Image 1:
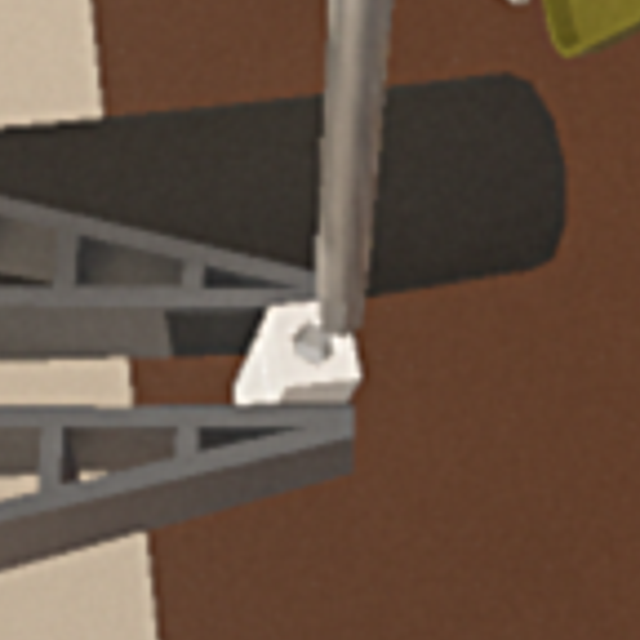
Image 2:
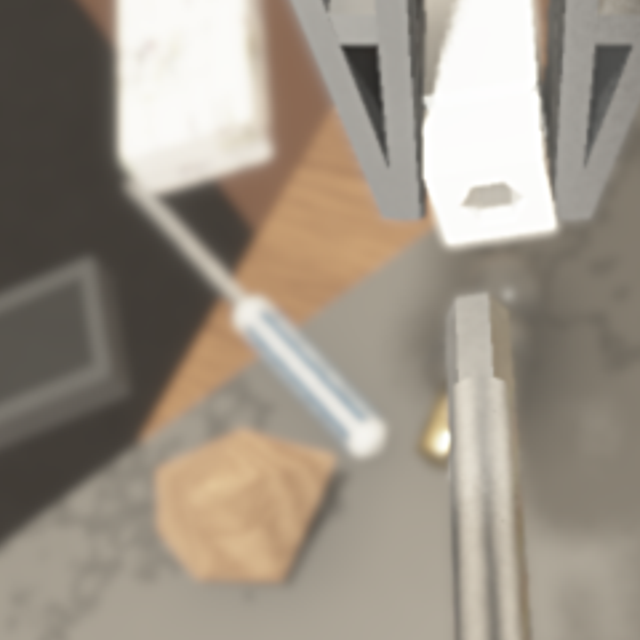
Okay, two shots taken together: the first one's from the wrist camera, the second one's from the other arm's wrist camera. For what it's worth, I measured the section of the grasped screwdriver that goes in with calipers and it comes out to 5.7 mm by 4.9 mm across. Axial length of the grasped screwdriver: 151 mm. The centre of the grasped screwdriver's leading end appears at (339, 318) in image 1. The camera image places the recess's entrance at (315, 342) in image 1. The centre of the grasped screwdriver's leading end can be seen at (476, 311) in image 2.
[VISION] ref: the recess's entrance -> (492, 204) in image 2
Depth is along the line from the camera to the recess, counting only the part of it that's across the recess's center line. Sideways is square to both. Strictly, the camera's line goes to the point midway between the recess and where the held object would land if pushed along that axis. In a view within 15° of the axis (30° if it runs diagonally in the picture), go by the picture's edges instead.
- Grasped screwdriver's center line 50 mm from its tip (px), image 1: (354, 97)
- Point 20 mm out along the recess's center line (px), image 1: (350, 270)
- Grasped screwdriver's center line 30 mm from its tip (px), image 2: (492, 612)
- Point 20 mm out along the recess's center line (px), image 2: (502, 395)
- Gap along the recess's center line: 11.2 mm
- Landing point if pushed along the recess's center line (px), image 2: (472, 208)
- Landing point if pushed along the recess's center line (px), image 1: (319, 356)
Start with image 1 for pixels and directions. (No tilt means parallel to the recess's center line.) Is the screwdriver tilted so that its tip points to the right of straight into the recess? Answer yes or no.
yes
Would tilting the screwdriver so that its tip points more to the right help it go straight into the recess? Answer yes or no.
no
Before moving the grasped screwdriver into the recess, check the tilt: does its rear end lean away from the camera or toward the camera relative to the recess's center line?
Toward
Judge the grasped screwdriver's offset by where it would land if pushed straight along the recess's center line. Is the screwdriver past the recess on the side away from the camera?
No
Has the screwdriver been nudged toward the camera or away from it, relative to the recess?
Toward it
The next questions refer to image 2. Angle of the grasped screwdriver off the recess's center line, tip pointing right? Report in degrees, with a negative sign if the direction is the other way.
0
